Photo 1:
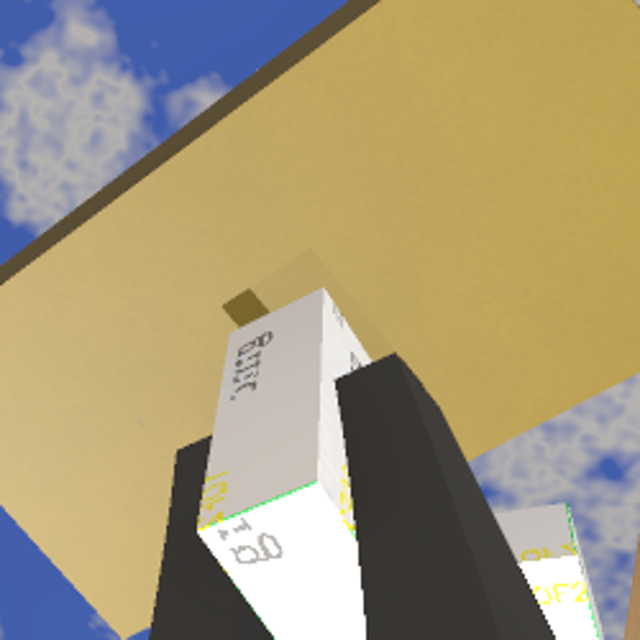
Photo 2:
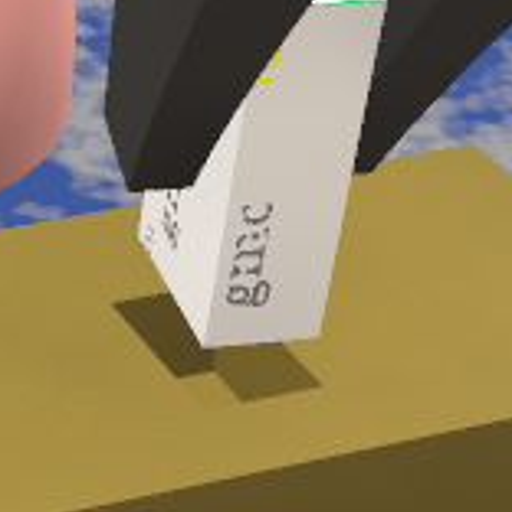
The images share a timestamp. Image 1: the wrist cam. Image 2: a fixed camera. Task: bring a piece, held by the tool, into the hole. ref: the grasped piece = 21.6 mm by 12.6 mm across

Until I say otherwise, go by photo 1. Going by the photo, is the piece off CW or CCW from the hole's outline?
It's off 7.4° CW.

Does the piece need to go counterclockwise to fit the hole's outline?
Yes

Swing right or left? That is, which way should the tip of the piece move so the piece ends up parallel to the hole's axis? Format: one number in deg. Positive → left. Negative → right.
-3.5

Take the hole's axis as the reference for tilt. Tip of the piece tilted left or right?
Left

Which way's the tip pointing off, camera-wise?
Toward the camera.

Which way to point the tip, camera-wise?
Away from the camera.
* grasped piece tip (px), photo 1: [322, 379]
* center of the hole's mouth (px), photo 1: [321, 345]
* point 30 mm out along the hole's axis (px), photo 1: [300, 472]
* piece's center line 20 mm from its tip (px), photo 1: [319, 473]
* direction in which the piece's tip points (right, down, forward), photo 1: [0.23, -0.44, 0.87]
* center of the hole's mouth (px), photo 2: [214, 343]
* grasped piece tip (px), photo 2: [226, 286]
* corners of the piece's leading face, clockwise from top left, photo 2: [138, 236], [247, 227], [318, 338], [203, 349]
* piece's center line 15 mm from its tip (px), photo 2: [246, 166]
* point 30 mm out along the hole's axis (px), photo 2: [240, 96]
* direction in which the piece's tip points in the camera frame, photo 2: [-0.03, 0.79, 0.61]
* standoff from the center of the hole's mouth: 8 mm
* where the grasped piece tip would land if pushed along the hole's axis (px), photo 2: [219, 348]
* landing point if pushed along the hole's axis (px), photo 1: [326, 350]
